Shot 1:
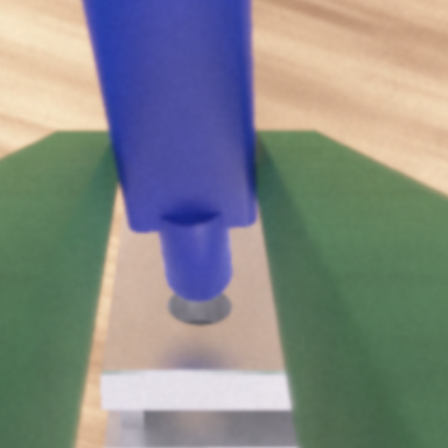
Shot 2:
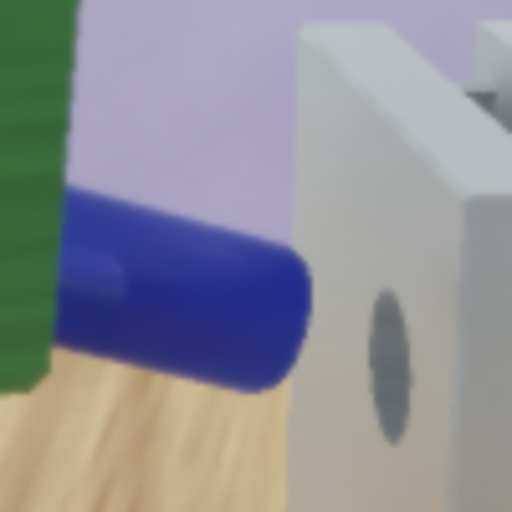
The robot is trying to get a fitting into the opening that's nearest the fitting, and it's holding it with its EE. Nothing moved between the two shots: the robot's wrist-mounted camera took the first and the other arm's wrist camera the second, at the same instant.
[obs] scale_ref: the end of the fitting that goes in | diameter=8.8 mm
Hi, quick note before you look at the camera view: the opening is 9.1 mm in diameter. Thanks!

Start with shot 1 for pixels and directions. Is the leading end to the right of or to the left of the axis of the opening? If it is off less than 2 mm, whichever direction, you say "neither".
neither

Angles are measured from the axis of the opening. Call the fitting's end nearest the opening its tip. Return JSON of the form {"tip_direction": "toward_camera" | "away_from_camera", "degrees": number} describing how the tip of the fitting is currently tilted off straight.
{"tip_direction": "away_from_camera", "degrees": 20}

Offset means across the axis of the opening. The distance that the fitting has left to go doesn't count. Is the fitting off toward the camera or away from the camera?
toward the camera

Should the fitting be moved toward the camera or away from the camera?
away from the camera

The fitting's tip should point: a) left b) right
a

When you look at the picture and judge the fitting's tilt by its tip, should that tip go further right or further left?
The tip should go further left.
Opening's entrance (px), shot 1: (199, 305)
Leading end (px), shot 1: (199, 277)
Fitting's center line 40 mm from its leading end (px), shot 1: (169, 22)
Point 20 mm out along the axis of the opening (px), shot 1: (202, 176)
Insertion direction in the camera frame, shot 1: [-0.01, 0.92, 0.40]
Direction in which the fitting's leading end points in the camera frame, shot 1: [0.08, 0.73, 0.68]
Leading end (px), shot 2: (280, 323)
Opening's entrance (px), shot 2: (389, 366)
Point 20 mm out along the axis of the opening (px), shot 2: (47, 386)
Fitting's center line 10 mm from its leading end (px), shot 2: (119, 281)
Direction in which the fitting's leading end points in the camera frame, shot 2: [0.88, 0.17, 0.45]
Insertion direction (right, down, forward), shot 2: [0.97, -0.08, 0.23]
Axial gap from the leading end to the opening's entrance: 0.7 cm
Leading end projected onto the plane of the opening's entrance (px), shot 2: (393, 317)
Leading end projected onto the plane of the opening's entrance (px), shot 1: (198, 318)
